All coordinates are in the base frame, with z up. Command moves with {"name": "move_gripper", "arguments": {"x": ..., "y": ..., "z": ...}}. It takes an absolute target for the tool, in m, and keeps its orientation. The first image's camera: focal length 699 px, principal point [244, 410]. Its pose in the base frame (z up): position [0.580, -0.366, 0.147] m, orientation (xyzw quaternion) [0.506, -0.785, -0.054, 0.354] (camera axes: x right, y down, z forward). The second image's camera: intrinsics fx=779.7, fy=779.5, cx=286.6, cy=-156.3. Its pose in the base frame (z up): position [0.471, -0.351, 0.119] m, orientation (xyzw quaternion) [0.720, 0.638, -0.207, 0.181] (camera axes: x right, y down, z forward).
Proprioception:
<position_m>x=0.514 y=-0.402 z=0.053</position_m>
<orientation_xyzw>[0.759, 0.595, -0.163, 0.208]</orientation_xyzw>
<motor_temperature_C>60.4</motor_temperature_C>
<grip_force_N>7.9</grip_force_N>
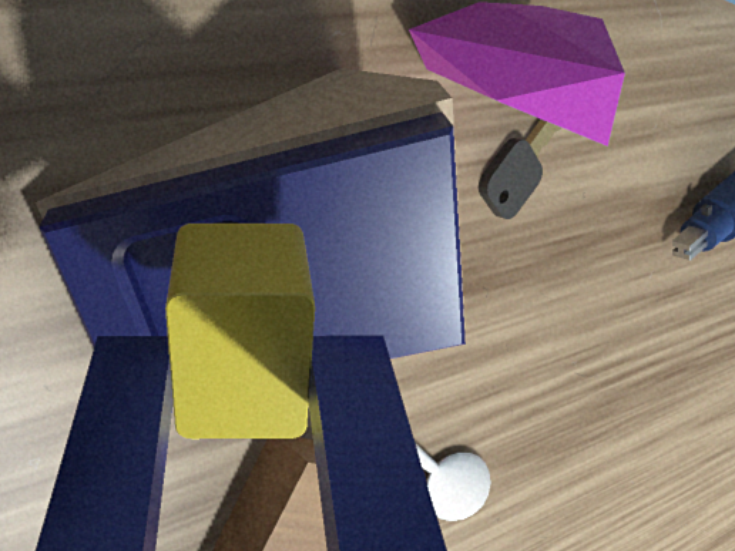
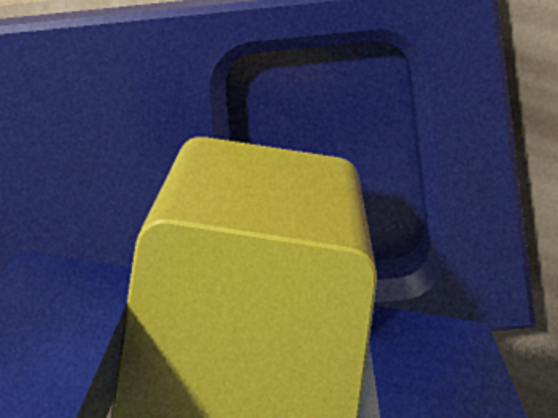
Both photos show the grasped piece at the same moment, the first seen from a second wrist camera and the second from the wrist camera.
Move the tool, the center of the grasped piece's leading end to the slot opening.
{"name": "move_gripper", "arguments": {"x": 0.507, "y": -0.399, "z": 0.038}}
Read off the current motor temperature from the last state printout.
60.4 C
